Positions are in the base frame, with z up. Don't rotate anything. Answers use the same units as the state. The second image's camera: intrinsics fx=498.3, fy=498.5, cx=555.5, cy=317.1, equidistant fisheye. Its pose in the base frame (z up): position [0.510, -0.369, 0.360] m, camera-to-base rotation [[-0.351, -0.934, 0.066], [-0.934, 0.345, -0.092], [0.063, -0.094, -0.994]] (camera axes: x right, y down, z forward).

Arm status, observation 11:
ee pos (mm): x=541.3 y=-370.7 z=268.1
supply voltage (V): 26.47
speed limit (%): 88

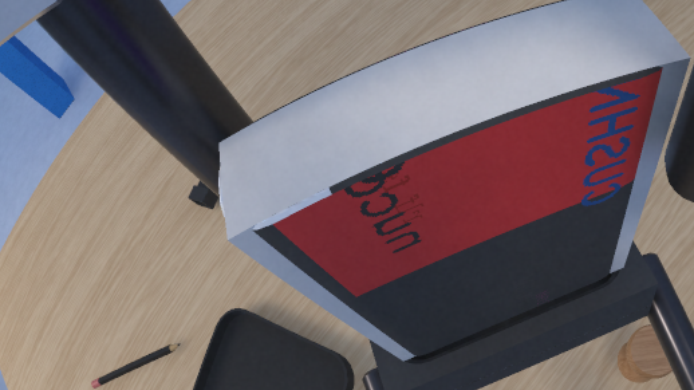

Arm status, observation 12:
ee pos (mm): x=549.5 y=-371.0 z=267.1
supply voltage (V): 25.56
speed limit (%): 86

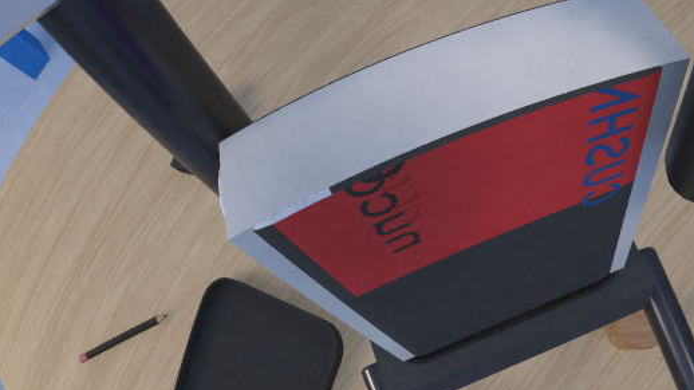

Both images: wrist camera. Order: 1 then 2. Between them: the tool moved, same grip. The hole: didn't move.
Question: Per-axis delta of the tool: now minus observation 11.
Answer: x=8.2 y=-0.3 z=-1.0
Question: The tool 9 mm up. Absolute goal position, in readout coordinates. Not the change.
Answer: x=549.5 y=-371.0 z=276.1
